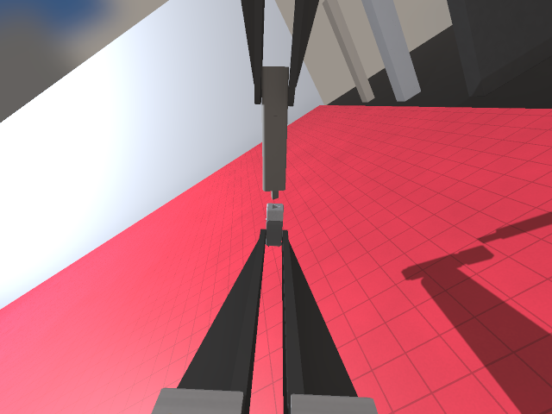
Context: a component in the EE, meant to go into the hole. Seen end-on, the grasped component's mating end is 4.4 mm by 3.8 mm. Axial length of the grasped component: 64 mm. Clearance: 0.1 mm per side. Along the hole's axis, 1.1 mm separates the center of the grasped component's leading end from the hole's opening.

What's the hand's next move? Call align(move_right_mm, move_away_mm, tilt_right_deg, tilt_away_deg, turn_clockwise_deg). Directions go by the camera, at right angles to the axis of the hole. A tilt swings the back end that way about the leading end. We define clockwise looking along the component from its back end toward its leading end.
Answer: align(0.8, -7.7, 2, -2, 10)

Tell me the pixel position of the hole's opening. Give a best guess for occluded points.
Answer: [275, 206]

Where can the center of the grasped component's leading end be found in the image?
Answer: [274, 198]

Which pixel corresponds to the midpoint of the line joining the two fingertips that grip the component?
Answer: [274, 104]

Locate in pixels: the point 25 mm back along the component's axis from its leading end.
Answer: [274, 153]

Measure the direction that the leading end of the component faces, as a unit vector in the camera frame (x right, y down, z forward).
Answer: [-0.01, 0.90, 0.43]

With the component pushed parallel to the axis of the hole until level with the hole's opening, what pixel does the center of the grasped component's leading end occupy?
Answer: [274, 200]

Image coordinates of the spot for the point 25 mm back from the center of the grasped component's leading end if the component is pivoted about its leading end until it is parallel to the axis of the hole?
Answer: [275, 153]

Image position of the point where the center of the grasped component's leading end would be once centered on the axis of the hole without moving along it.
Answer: [275, 204]

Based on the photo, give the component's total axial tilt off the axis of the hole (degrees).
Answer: 2 degrees
